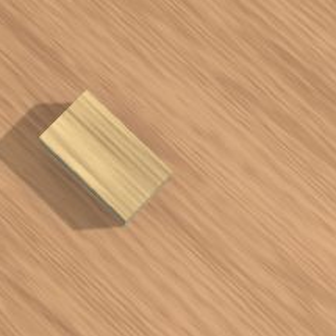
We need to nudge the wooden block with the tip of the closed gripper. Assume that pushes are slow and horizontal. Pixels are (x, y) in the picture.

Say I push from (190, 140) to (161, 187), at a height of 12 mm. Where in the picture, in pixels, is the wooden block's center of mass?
(105, 159)

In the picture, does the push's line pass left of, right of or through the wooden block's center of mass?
Right of it

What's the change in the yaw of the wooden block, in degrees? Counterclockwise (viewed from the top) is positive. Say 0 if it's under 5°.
-28
